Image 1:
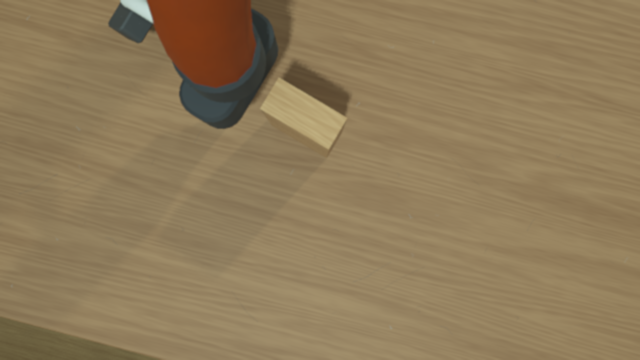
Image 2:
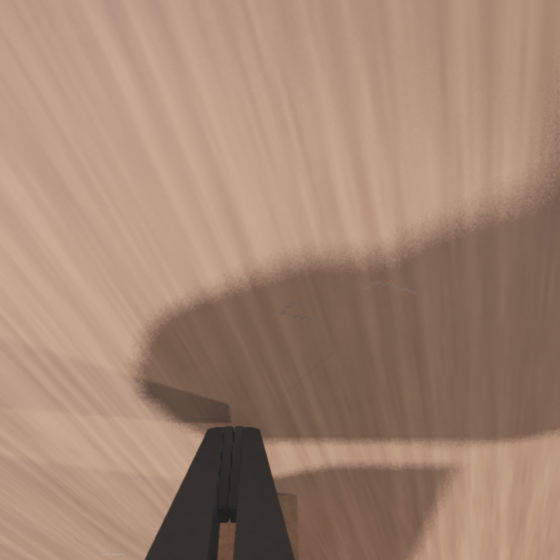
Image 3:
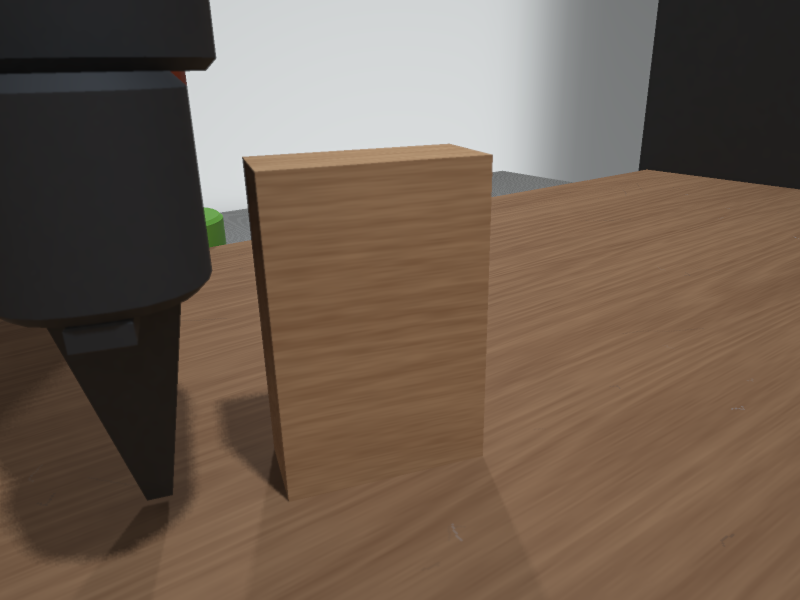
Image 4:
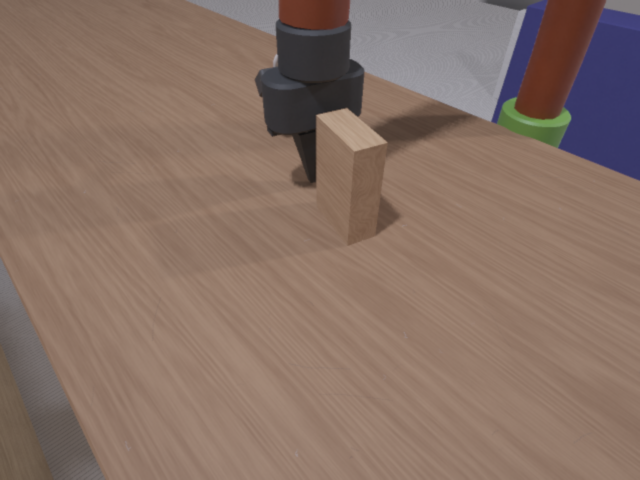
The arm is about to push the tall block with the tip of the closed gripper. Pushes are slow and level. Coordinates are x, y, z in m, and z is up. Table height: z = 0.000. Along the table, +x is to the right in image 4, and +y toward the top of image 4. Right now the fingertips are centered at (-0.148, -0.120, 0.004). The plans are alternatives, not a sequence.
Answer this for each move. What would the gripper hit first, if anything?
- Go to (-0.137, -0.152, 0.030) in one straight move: The tall block
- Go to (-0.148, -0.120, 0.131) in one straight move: Nothing
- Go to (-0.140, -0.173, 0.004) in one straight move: The tall block
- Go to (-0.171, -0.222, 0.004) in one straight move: The tall block
